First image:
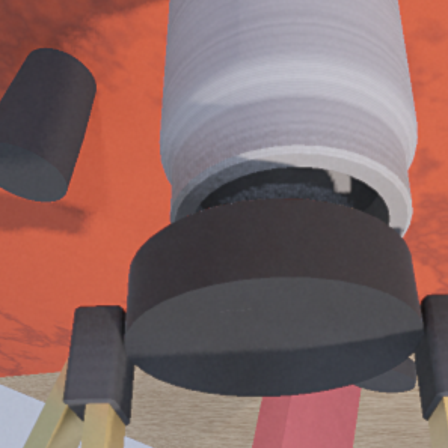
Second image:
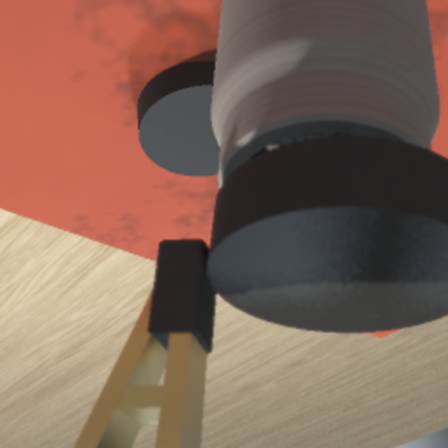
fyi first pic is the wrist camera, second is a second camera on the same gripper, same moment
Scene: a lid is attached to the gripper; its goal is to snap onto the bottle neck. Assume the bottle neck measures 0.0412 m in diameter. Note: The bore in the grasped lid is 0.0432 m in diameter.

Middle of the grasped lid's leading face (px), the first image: (268, 281)
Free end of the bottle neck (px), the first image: (289, 230)
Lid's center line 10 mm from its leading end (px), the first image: (271, 334)
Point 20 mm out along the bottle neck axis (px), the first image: (293, 336)
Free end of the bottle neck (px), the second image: (325, 190)
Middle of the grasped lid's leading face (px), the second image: (346, 219)
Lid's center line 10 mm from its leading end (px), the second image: (346, 268)
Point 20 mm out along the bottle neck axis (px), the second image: (326, 283)
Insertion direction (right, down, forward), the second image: [0.01, -0.88, 0.47]
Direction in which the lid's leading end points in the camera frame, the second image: [0.04, -0.88, 0.47]
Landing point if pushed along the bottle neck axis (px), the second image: (344, 181)
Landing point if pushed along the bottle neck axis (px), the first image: (267, 239)
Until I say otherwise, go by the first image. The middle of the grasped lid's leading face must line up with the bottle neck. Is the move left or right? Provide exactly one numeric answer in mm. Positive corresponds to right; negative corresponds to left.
3.8
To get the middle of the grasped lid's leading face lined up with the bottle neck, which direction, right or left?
Right
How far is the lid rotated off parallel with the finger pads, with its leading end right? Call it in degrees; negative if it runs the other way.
-1
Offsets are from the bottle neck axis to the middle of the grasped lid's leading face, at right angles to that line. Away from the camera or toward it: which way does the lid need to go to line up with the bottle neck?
toward
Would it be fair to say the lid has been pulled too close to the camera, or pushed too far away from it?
pushed
